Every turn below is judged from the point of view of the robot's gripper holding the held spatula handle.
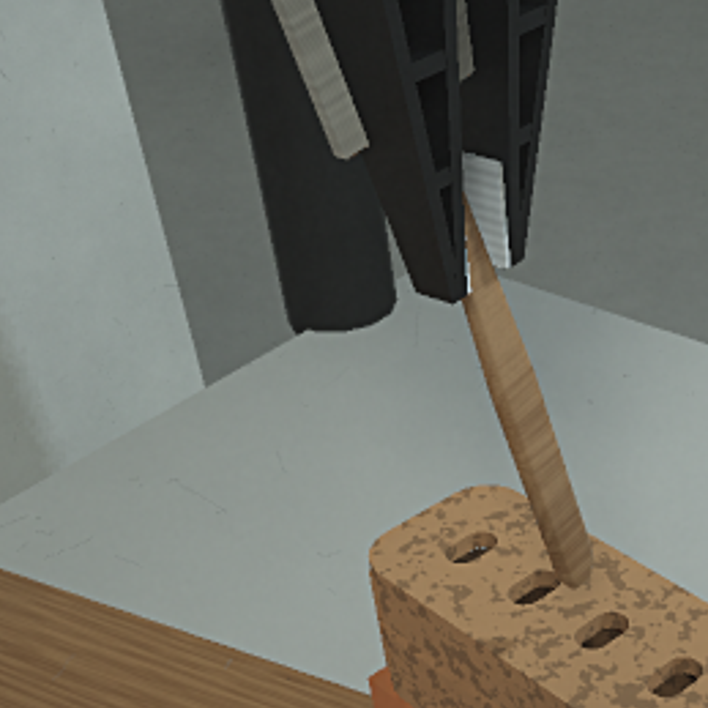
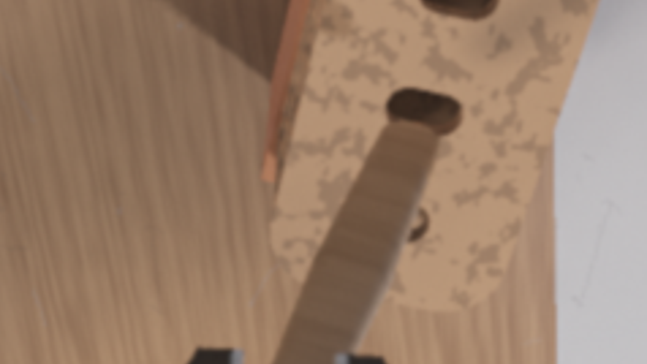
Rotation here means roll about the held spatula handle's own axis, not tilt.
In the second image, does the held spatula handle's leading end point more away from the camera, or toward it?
Away
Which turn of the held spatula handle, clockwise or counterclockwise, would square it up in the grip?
Counterclockwise
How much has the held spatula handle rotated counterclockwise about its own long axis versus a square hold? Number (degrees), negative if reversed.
-10
